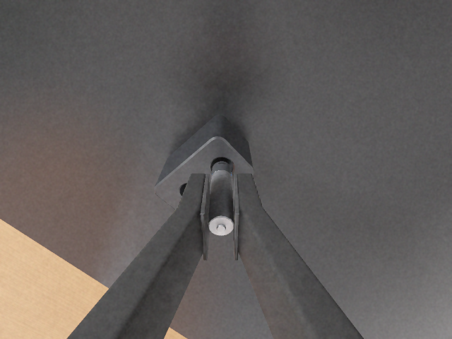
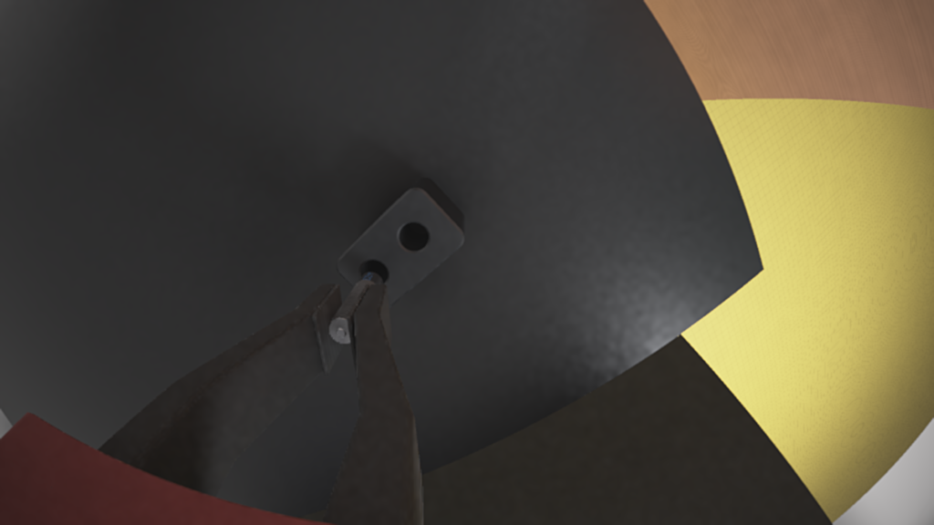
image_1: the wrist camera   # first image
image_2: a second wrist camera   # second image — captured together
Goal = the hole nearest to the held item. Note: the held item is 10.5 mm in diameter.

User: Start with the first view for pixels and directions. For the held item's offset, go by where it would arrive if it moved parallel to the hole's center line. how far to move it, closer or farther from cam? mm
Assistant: farther, 2 mm
